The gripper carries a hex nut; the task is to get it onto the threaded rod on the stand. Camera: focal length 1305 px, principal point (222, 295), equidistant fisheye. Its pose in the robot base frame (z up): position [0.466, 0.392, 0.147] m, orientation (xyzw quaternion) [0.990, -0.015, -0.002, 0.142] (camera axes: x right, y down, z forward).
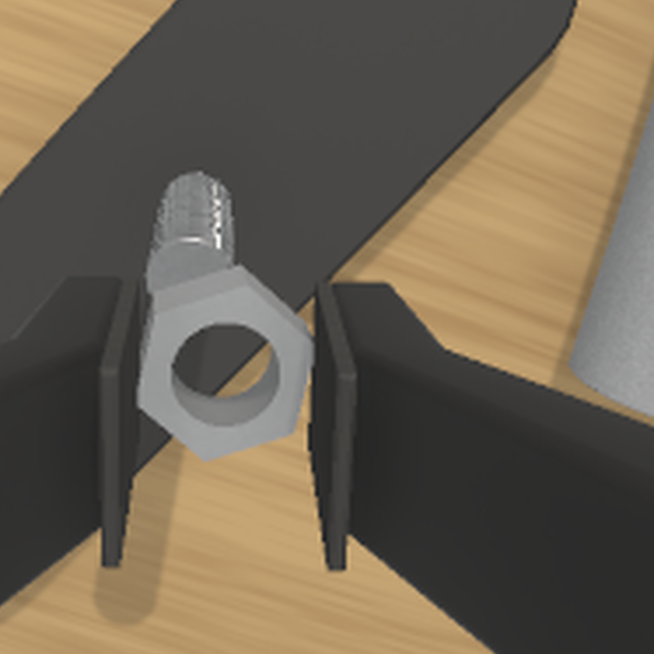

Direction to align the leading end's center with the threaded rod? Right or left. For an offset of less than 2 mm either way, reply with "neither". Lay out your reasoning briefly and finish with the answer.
Leading end at (220, 348), threaded rod at (189, 279)
Gap along the axis ≈ 10.3 mm
Pushed straight on, it lands at (220, 312)
Its miss has a component of 32.6 px right
Scale that way ≈ 11.15 px/mm
Offset = 32.6 / 11.15 = 2.9 mm
Answer: left

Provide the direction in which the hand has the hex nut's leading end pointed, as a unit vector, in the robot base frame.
[-0.07, -0.01, -1.00]

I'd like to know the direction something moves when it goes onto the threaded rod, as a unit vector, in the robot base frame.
[0.00, 0.00, -1.00]

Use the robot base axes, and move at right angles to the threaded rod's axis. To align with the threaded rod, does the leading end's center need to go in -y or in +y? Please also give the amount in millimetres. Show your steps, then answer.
Move right ≈ -2.9 mm, along [1.00, -0.08, 0.00]
Move away from the camera ≈ -2.9 mm, along [-0.08, -1.00, 0.00]
y: -2.9 × -0.08 + -2.9 × -1.0 = 3.1 mm
Answer: 3.1 mm +y

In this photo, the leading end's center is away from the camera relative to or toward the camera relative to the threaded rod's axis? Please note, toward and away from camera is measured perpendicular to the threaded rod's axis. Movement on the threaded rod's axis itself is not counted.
away

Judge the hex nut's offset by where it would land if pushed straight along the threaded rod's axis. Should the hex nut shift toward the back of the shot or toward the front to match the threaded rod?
Toward the front

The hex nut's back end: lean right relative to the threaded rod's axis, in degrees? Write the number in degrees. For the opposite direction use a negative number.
4

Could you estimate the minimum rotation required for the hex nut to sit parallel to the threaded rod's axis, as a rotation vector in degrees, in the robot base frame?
[1, -4, 0]
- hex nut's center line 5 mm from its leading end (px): (224, 368)
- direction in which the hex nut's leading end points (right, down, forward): [-0.07, -0.27, 0.96]
